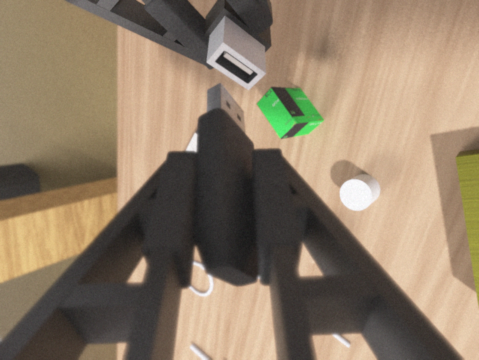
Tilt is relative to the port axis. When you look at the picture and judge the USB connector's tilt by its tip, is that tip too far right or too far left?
The tip is too far left.

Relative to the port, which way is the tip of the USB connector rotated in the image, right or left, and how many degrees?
Left, 4 degrees

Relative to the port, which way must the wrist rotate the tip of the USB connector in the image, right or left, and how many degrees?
Right, 4 degrees

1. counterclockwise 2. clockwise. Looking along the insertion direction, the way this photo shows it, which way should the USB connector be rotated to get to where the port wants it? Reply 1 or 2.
1

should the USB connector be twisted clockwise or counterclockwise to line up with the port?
counterclockwise

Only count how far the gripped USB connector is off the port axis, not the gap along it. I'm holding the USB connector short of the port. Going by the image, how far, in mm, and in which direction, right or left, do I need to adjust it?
2.6 mm, right

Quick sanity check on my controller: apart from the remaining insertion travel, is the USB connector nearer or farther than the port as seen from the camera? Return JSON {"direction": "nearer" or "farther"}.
{"direction": "farther"}

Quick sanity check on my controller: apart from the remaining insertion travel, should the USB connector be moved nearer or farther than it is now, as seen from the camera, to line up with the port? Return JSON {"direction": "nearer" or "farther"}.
{"direction": "nearer"}

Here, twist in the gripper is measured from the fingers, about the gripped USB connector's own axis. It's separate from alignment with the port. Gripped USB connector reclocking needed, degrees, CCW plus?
-31°

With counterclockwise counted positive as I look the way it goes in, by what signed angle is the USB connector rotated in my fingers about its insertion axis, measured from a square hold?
31°

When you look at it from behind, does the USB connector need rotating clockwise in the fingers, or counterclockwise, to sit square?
clockwise

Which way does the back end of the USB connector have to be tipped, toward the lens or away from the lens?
Away from the lens

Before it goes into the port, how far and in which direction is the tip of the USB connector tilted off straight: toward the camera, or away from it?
2° away from the camera

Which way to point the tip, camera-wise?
Toward the camera.
